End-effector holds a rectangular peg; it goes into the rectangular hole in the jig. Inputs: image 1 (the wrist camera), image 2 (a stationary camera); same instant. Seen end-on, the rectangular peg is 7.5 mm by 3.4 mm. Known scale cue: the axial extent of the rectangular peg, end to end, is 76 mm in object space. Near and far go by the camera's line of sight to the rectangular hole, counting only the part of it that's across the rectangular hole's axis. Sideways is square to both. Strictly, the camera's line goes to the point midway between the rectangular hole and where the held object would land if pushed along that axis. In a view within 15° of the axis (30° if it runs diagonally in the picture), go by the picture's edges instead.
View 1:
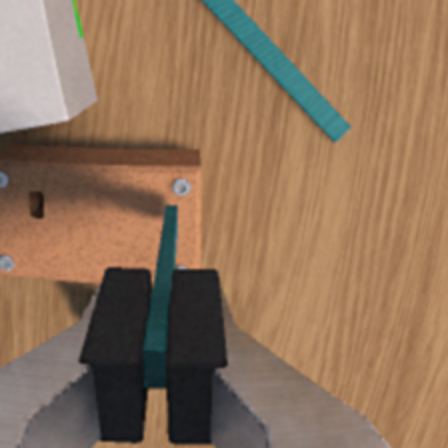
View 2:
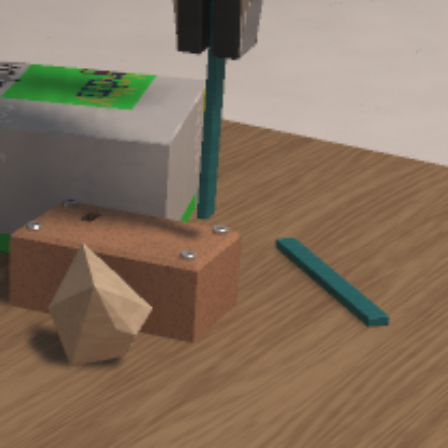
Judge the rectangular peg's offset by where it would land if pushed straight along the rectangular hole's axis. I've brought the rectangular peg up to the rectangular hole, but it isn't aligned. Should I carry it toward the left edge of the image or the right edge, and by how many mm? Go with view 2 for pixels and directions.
The left edge, 36.4 mm
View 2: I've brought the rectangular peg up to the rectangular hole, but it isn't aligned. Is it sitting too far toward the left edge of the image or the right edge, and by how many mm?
The right edge, 36.4 mm
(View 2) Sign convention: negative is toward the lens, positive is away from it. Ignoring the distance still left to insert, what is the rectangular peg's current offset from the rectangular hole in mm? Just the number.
-14.6
